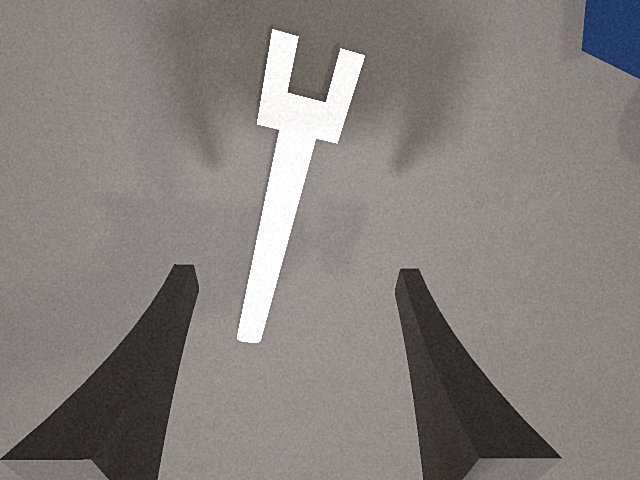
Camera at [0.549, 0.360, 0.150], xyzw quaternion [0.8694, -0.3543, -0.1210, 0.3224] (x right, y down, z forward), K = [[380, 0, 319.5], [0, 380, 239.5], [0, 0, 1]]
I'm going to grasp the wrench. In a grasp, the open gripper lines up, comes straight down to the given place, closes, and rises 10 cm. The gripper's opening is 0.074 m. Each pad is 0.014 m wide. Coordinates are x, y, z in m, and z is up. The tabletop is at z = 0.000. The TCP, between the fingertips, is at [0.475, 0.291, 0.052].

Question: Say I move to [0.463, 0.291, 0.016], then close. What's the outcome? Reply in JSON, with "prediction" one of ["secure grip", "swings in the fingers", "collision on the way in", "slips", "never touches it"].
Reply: {"prediction": "never touches it"}

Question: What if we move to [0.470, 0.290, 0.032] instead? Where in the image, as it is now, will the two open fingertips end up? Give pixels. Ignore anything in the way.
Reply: [203, 246] and [382, 250]

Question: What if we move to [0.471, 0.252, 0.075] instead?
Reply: [266, 376] and [462, 377]
